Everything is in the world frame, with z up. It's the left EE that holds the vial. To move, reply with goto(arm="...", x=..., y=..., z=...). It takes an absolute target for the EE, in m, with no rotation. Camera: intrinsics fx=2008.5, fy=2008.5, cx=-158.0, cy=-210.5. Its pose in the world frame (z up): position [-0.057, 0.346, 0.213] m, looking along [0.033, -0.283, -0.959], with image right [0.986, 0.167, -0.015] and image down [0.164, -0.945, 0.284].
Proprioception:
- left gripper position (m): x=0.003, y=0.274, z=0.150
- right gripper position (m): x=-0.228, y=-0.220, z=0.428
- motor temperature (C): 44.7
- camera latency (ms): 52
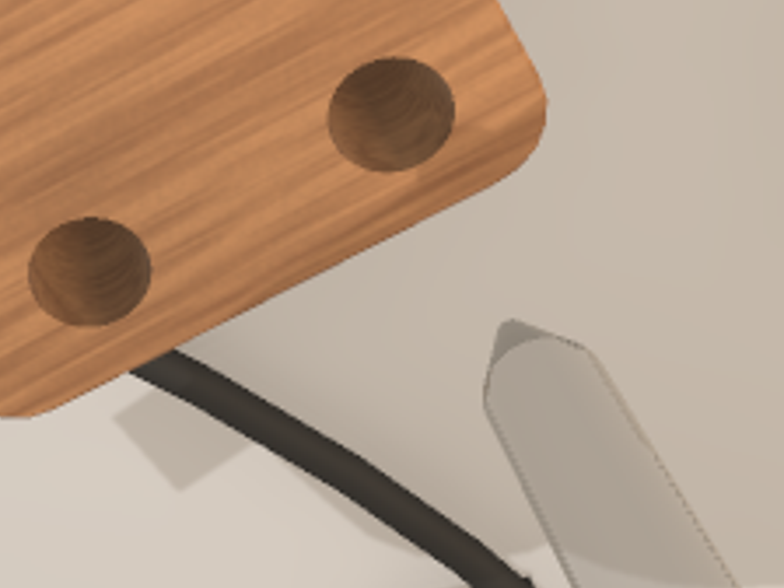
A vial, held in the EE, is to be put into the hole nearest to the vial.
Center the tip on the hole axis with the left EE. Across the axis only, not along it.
goto(arm="left", x=0.003, y=0.274, z=0.150)
